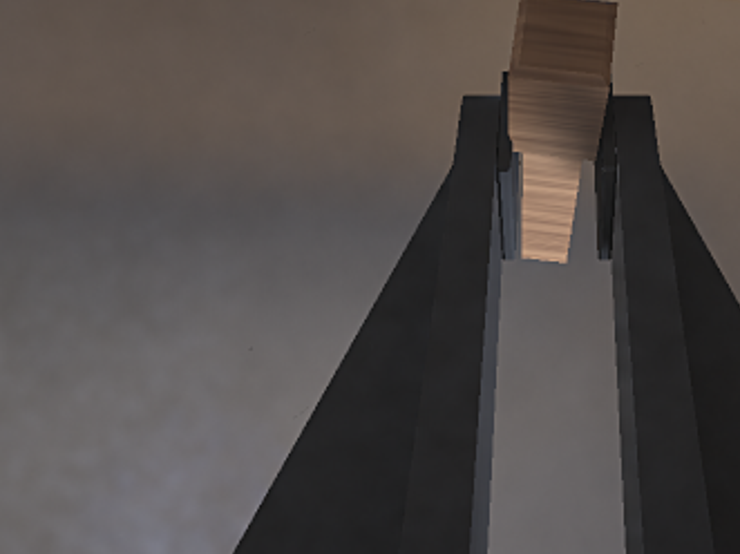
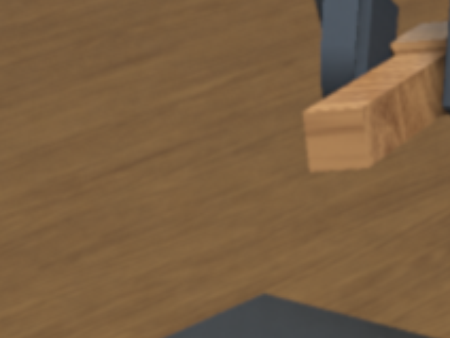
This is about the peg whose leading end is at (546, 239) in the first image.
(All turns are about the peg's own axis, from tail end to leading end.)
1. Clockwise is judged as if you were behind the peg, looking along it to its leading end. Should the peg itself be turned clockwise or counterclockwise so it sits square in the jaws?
Counterclockwise
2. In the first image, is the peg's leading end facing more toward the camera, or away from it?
Away
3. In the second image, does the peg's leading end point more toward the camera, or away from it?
Toward
